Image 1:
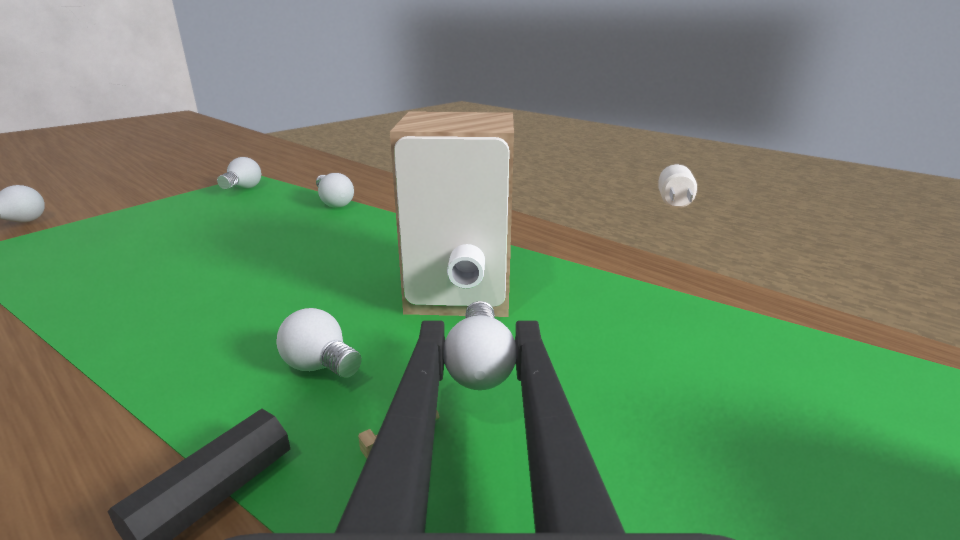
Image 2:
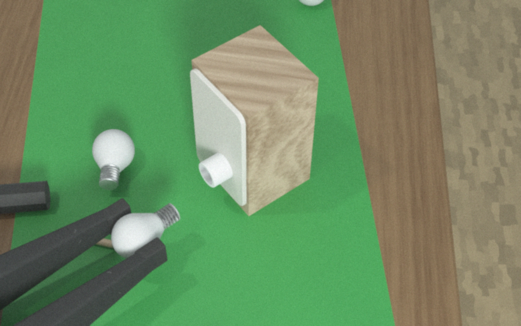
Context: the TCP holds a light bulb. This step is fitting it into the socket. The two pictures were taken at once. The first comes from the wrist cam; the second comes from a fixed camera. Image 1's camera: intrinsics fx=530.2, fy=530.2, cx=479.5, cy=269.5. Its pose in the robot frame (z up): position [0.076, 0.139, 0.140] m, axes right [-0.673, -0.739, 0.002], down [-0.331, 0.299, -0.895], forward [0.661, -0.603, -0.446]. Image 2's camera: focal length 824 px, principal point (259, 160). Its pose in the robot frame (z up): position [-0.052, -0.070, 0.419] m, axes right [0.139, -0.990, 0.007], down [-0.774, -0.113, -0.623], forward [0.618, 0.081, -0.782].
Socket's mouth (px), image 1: (465, 272)
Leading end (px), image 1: (480, 313)
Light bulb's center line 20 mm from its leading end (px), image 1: (480, 340)
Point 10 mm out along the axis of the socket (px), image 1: (463, 283)
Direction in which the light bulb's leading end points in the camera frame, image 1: [0.00, -0.45, 0.90]
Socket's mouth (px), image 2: (206, 175)
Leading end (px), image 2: (174, 211)
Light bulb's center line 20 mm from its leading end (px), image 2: (146, 229)
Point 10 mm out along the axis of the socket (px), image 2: (192, 183)
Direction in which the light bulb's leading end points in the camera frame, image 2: [0.77, -0.50, 0.40]
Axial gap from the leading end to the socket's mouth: 28 mm
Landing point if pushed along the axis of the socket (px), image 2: (214, 188)
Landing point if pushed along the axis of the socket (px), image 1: (482, 281)
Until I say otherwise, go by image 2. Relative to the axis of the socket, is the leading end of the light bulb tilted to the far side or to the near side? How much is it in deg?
1 degree to the far side
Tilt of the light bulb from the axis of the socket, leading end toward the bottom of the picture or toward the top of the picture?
Up
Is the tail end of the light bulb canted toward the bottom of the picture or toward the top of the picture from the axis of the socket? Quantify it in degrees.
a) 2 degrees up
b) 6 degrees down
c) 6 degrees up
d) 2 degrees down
d
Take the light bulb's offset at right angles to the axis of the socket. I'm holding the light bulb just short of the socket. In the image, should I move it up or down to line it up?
up
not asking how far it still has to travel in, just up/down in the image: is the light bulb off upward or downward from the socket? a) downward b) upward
a
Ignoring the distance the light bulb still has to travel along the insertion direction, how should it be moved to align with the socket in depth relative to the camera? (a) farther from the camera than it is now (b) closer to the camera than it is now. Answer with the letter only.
a
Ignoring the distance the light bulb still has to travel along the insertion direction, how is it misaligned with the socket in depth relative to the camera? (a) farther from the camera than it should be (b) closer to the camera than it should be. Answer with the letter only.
b
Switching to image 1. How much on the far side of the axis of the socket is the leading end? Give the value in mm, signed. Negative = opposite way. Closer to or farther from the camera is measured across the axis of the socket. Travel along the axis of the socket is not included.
3
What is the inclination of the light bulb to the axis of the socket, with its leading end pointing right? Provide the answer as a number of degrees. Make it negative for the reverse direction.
-3
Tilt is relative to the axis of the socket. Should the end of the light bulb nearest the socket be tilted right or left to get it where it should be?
right
